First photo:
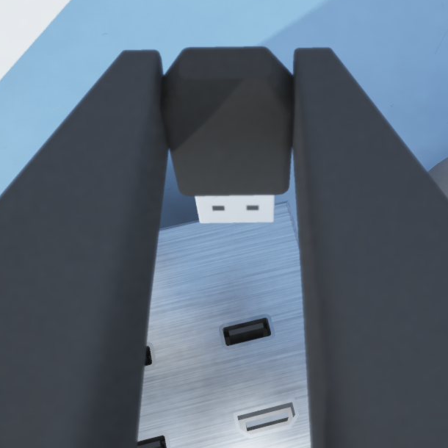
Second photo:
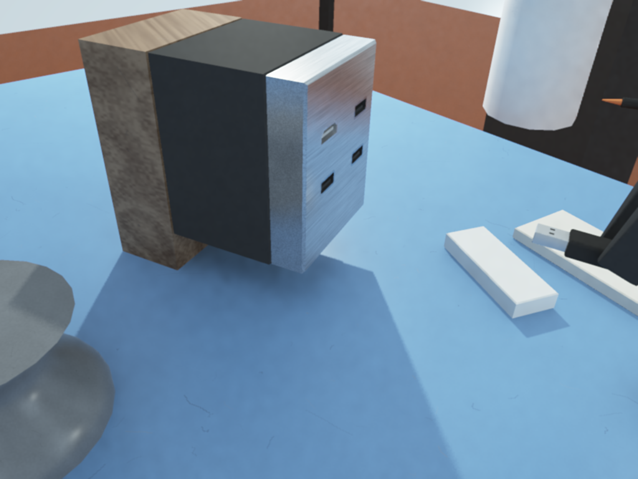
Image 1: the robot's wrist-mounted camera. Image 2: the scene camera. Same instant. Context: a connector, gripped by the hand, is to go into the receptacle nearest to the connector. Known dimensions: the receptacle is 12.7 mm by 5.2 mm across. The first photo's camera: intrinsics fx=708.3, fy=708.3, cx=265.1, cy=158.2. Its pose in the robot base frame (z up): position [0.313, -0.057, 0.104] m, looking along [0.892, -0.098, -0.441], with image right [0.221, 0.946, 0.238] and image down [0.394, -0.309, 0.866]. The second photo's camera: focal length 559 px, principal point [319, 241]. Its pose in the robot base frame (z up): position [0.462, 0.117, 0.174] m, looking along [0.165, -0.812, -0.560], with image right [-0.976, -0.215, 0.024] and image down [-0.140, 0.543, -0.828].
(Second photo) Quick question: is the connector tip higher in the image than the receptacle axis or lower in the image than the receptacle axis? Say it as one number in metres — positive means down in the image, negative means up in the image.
-0.0013
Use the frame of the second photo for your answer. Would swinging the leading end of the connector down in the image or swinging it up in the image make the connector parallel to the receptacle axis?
Down
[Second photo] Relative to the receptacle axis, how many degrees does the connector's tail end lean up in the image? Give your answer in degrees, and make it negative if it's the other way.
-2
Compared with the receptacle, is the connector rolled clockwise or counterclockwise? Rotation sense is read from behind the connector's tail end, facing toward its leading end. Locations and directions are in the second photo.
Clockwise
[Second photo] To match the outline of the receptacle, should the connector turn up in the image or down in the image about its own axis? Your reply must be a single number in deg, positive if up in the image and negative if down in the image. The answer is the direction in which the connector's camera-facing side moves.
-13
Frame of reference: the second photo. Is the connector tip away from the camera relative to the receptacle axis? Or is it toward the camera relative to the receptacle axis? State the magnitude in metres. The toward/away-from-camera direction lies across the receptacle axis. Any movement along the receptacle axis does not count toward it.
Away, 0.0005 m
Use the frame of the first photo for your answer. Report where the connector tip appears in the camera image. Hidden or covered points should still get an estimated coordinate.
[236, 210]
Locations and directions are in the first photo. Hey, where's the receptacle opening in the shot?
[246, 331]
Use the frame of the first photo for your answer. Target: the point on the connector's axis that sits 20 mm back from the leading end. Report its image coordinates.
[231, 148]
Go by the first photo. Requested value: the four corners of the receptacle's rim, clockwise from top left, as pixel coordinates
[222, 327], [267, 317], [271, 335], [226, 346]
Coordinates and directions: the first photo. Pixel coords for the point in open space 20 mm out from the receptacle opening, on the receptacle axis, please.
[246, 312]
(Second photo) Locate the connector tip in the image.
[534, 232]
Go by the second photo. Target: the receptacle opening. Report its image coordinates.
[327, 182]
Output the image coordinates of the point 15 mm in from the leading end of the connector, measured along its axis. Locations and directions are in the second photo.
[576, 244]
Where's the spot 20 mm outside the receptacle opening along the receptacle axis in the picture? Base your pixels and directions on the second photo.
[370, 193]
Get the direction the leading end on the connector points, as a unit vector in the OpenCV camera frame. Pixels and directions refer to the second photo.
[-0.89, -0.30, 0.33]
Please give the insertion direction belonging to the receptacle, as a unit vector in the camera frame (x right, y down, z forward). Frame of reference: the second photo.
[-0.90, -0.27, 0.36]
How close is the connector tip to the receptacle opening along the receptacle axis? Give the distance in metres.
0.0869 m
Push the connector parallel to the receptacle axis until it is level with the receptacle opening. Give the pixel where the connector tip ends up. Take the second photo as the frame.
[328, 180]
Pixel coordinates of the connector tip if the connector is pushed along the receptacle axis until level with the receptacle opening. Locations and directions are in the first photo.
[243, 335]
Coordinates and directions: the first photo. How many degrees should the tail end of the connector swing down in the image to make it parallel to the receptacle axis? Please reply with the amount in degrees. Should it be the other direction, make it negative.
2
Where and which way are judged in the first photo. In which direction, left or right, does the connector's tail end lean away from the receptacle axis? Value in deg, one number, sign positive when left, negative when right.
1
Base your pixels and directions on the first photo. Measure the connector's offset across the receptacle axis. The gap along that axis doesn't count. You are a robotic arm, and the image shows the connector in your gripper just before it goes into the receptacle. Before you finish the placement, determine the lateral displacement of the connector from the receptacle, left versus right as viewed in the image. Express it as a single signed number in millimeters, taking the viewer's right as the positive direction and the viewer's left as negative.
-0.8 mm
